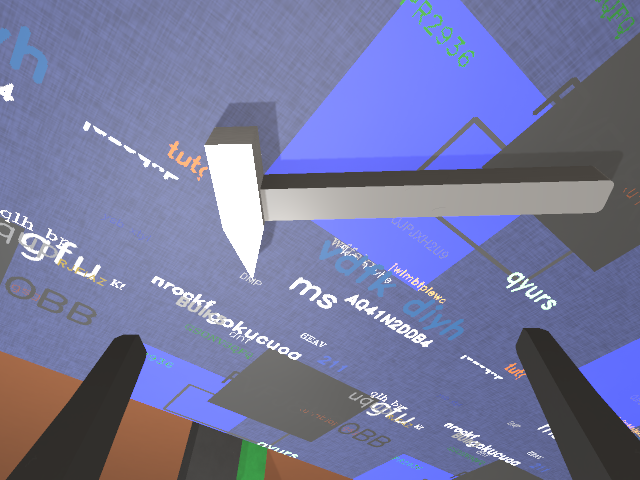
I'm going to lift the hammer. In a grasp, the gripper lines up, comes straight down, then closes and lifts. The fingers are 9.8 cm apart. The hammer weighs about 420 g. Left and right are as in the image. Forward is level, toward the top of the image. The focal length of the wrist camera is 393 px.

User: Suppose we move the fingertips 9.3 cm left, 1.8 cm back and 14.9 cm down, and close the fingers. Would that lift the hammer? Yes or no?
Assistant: No
